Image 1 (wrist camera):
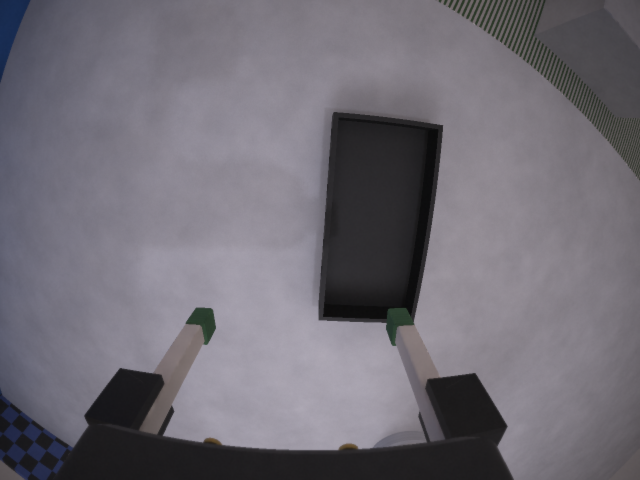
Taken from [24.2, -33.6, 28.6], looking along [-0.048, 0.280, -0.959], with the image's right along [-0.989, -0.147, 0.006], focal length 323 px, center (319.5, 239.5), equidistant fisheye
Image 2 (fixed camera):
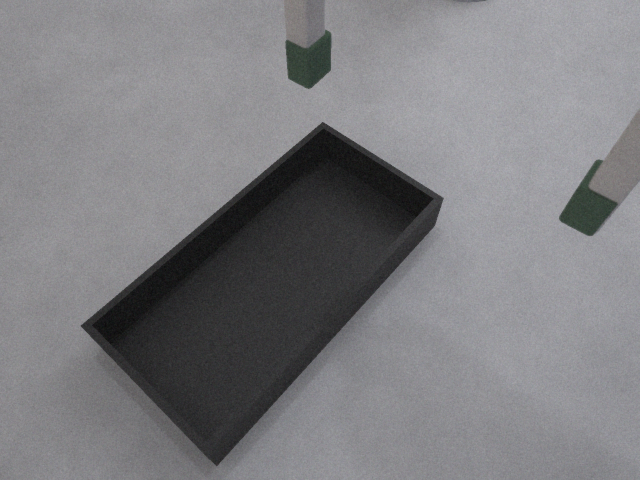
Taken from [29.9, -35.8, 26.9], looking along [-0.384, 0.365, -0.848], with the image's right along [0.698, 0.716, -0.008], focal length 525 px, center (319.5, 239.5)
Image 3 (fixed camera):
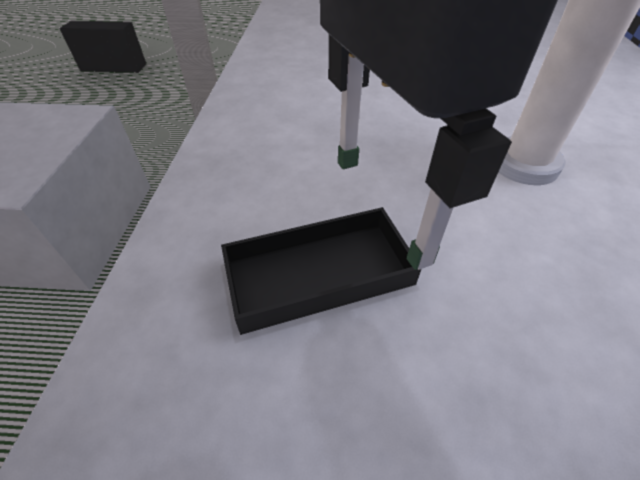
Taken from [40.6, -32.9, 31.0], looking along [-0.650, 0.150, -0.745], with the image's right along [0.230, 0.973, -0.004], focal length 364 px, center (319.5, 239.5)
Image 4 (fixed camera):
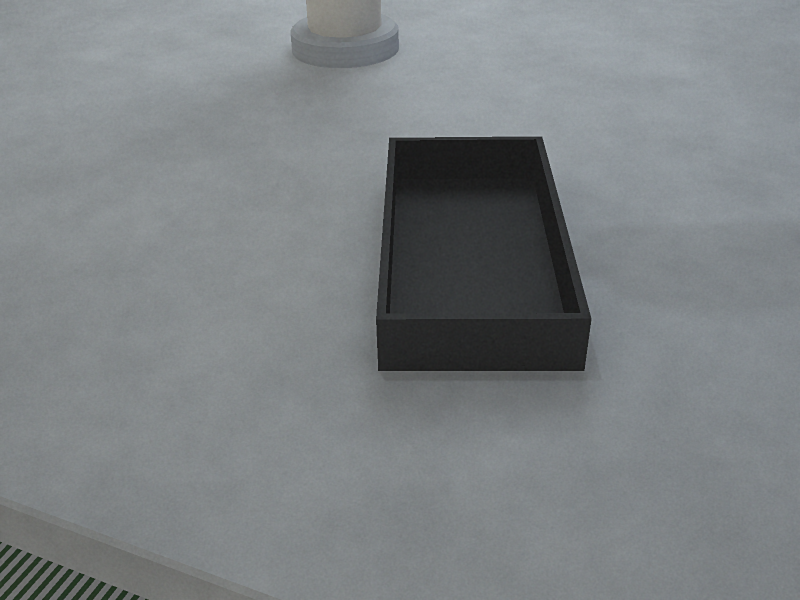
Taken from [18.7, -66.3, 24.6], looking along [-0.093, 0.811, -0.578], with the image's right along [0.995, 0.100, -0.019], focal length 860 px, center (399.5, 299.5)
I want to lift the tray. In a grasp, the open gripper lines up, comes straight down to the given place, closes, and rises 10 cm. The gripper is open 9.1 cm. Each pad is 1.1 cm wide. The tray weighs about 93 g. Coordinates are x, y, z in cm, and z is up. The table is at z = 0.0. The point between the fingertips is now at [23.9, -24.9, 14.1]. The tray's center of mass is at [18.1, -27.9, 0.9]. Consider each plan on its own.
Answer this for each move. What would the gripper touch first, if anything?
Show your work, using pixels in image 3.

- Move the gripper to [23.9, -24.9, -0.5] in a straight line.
Path of the gripper's tip: [379, 206] to [361, 316]
Height above the table: 14.1 cm to -0.5 cm
After 13.9 cm, a finger hits the tray at [333, 271].
Answer: The tray

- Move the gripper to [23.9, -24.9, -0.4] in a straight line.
Path of the gripper's tip: [379, 206] to [361, 316]
Height above the table: 14.1 cm to -0.4 cm
After 14.0 cm, a finger hits the tray at [333, 271].
Answer: The tray
